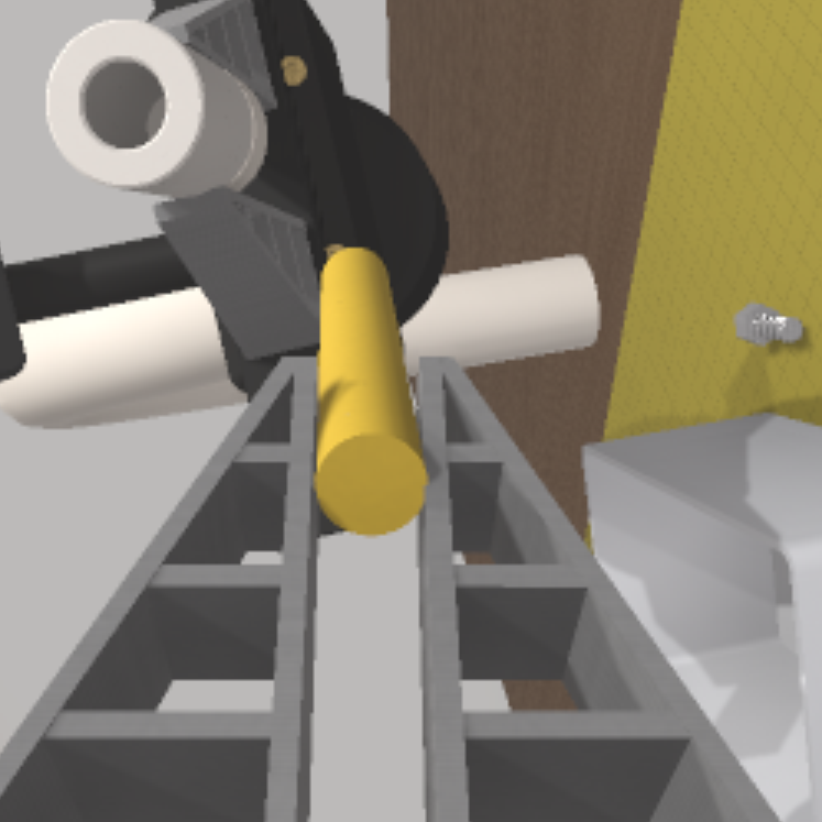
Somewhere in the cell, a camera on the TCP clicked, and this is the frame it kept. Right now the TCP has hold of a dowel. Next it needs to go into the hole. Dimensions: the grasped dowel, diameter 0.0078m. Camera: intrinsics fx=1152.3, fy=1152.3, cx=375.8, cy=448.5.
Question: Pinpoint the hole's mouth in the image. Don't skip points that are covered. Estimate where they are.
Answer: (123, 104)

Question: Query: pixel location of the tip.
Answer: (354, 280)

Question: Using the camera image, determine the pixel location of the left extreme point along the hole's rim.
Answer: (82, 105)

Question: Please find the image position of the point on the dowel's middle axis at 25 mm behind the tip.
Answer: (360, 343)

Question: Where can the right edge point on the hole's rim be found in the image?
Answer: (165, 104)

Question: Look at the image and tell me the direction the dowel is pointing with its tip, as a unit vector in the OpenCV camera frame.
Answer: [-0.04, -0.38, 0.93]

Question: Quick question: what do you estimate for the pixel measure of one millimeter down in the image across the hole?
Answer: 8.8

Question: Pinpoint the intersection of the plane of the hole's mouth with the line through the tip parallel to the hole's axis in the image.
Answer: (357, 280)

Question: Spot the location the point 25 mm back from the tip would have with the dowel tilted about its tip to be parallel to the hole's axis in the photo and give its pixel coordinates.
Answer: (319, 286)

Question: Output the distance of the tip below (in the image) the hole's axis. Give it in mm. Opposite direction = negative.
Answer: 20.5

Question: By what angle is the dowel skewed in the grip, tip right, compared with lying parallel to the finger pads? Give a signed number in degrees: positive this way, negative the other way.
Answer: -1.8

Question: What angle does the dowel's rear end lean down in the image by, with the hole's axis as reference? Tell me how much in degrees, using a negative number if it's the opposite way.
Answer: 12.7

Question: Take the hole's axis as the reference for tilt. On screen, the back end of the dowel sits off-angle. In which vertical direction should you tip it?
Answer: Up

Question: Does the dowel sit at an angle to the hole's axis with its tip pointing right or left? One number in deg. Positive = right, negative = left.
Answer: -8.6
